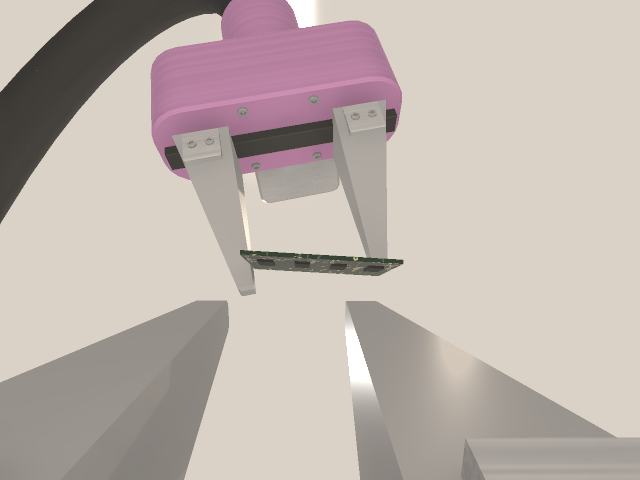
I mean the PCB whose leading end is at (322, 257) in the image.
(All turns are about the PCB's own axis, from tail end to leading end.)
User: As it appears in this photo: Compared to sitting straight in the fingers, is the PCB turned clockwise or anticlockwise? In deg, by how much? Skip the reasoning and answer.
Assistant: 14 degrees clockwise
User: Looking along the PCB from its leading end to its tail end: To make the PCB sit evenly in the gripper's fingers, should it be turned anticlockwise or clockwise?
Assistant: anticlockwise
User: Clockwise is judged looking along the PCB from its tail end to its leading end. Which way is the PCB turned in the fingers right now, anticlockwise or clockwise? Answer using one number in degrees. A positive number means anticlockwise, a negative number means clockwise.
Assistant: 14
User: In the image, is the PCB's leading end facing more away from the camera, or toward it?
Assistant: toward
